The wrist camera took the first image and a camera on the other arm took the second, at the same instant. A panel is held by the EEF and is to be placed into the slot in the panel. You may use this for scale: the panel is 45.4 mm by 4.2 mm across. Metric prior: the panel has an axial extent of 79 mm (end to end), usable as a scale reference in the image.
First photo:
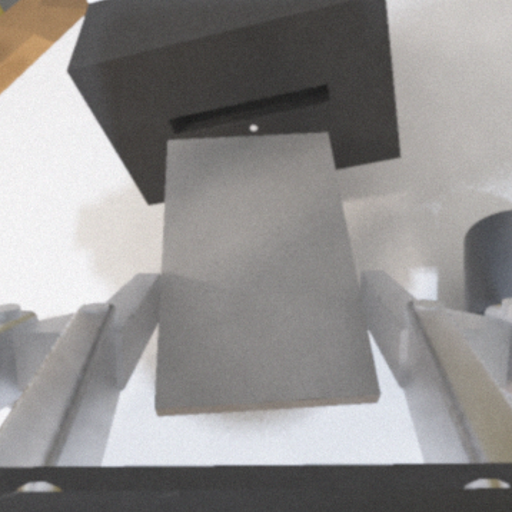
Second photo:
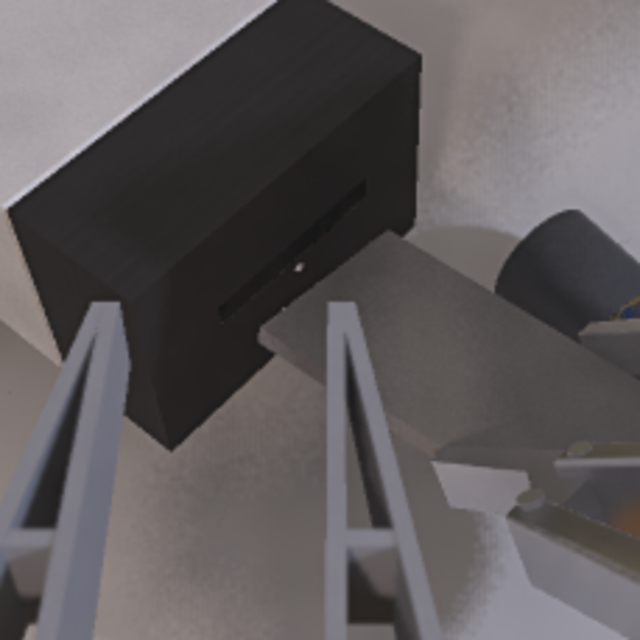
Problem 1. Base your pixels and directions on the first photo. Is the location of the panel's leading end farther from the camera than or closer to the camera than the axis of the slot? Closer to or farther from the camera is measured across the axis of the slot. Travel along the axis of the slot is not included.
Farther
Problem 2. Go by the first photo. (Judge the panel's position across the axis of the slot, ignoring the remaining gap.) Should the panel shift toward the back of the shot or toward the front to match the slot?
Toward the front
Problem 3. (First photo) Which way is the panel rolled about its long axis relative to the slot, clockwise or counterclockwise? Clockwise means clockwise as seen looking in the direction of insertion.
Clockwise
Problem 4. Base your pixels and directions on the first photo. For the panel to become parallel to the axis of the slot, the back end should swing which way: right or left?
Left
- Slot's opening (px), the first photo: (248, 111)
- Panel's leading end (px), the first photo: (248, 141)
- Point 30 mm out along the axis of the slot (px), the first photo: (247, 185)
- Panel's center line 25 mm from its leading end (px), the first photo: (253, 206)
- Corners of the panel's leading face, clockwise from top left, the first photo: (167, 139), (327, 131), (326, 143), (169, 150)
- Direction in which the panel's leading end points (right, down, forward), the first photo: [-0.06, -0.79, 0.61]
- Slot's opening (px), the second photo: (296, 249)
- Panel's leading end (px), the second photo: (325, 282)
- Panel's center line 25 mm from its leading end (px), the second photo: (418, 341)
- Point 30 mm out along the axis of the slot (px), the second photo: (403, 321)
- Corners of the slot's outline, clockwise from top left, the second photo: (219, 307), (367, 176), (367, 195), (222, 325)
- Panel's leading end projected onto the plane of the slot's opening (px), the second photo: (294, 261)
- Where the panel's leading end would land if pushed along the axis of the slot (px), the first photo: (248, 121)
